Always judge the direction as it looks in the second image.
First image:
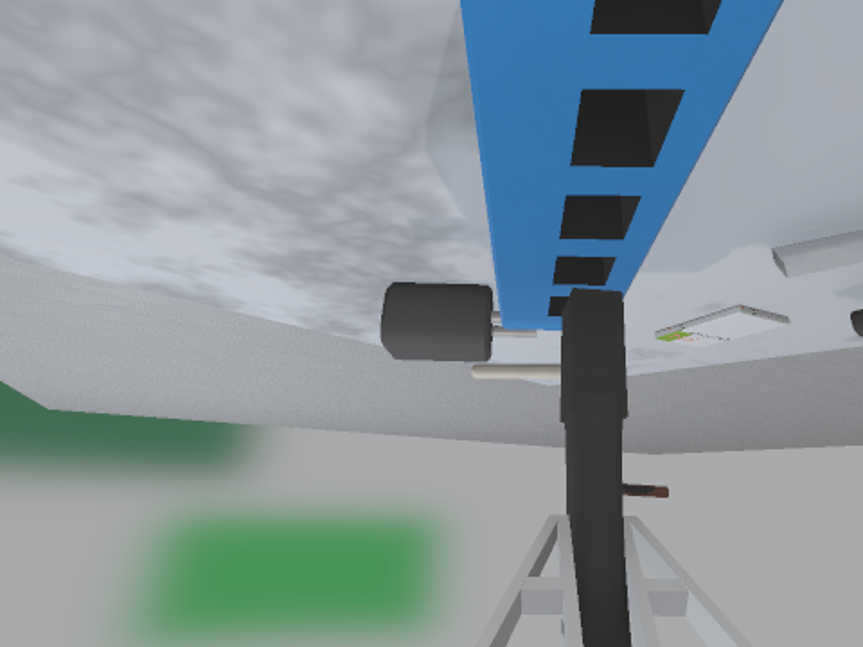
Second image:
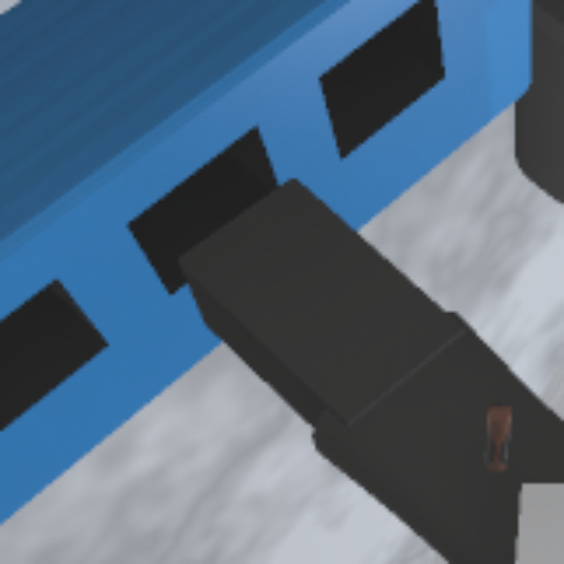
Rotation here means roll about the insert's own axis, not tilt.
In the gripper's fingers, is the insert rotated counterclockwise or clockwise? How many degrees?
4 deg clockwise
